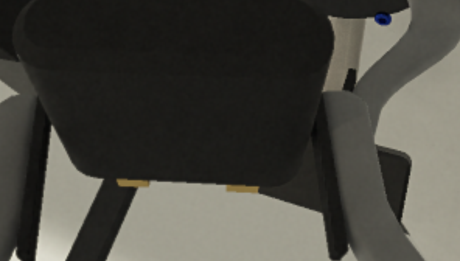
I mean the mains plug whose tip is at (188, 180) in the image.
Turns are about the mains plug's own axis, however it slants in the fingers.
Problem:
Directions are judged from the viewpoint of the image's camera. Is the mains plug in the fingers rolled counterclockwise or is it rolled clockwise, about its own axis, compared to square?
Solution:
Clockwise

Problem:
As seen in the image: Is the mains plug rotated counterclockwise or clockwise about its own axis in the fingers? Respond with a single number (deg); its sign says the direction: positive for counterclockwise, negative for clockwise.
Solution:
-5

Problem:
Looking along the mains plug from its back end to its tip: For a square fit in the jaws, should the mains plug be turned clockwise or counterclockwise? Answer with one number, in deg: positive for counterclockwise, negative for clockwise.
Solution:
5
